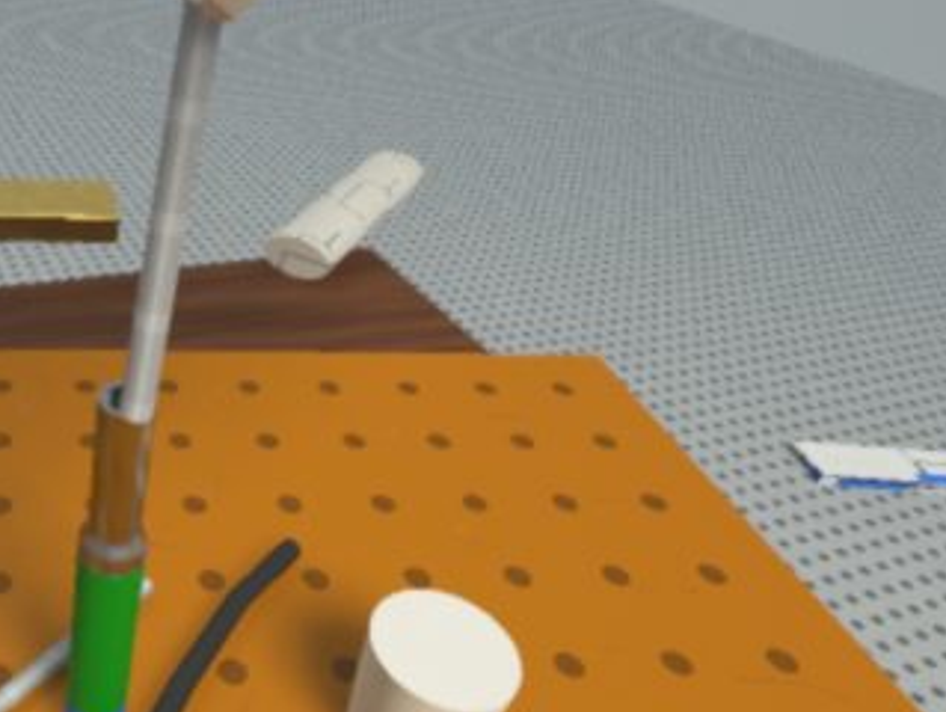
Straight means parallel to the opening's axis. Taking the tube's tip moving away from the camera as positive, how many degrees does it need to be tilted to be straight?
7°

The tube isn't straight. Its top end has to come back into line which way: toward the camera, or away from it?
toward

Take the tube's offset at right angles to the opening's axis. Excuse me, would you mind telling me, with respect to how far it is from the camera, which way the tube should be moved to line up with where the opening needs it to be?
Farther from the camera

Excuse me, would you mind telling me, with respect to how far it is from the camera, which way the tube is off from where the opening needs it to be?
Too near the camera

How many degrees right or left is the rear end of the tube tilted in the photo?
3° right.

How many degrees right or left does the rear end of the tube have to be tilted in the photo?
3° left.

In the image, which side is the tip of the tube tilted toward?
Left

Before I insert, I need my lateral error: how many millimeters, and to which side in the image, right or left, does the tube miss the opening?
1.6 mm, right

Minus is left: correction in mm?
-1.6 mm
